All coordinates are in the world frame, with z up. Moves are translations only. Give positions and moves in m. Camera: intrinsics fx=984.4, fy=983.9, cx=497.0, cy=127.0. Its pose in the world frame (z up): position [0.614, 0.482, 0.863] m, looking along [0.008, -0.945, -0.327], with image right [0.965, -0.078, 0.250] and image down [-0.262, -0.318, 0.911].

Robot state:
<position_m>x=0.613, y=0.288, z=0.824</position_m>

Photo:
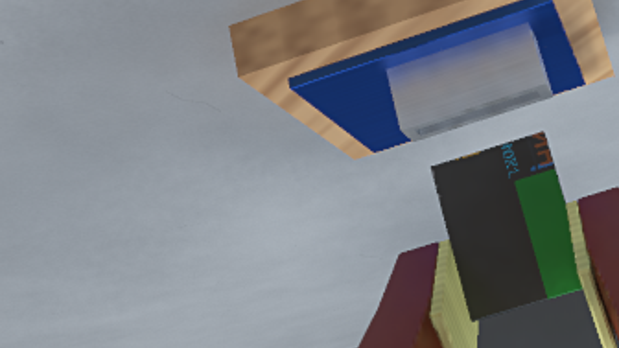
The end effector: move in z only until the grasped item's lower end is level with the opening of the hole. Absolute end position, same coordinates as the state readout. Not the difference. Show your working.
Now at x=0.613, y=0.288, z=0.824
Move by x=0.000, y=0.000, z=-0.008
x: 0.613 + 0.000 = 0.613
y: 0.288 + 0.000 = 0.288
z: 0.824 - 0.008 = 0.816
Final answer: x=0.613, y=0.288, z=0.816
